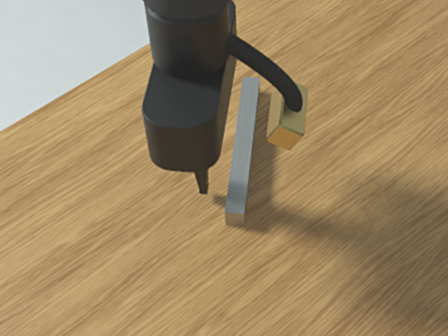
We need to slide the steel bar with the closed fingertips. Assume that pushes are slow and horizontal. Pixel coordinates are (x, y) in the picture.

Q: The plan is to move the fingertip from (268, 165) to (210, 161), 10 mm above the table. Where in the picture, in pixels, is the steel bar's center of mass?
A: (243, 146)

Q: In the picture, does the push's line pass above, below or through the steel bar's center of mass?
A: Below it

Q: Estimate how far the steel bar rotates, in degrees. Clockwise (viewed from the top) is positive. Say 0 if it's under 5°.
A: 27
